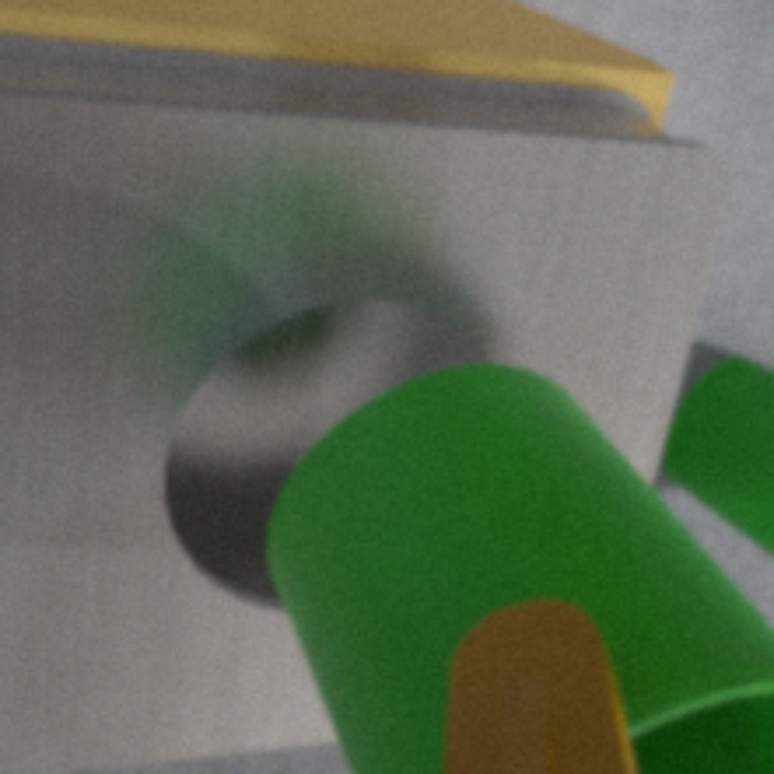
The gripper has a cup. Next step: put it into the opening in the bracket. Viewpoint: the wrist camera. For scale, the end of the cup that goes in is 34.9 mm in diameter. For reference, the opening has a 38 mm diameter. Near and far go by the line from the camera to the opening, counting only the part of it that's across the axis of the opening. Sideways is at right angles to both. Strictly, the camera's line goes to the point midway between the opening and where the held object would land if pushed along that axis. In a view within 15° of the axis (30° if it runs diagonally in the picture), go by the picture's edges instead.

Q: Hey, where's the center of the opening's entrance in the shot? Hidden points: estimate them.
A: (345, 466)

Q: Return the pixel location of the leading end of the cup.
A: (435, 506)

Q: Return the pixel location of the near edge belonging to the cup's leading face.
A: (370, 400)

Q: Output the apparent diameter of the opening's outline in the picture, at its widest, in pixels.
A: 362 px

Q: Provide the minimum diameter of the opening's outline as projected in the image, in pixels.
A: 292 px

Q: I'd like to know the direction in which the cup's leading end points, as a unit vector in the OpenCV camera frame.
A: [-0.42, -0.65, 0.63]

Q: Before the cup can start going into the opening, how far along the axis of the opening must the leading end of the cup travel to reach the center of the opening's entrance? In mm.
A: 12.4 mm

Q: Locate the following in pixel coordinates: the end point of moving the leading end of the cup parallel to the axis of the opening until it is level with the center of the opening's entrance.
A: (394, 444)

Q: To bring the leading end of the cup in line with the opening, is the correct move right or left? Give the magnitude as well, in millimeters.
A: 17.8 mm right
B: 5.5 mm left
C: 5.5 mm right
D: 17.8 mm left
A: B

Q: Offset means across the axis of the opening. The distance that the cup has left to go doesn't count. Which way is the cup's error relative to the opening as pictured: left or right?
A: Right

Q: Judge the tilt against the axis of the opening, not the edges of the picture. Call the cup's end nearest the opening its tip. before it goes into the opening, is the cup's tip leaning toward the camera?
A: yes

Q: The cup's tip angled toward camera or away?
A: toward
